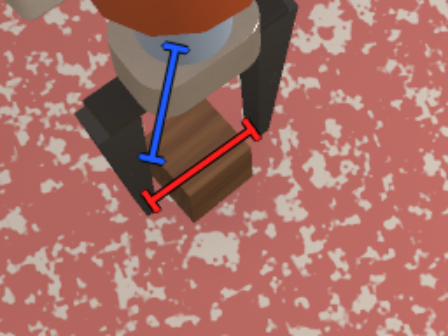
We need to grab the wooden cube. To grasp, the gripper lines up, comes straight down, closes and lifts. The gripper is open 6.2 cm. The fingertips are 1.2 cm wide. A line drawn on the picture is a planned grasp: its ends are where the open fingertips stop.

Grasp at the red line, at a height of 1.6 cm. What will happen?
It's held firmly, and lifts cleanly.
